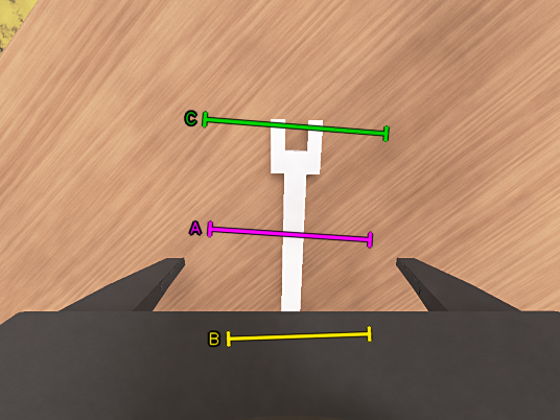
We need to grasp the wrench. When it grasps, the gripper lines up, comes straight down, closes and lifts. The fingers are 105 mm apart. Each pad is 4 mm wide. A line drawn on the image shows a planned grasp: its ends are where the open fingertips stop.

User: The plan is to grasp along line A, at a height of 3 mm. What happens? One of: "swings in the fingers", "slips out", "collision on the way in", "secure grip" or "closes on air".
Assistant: secure grip
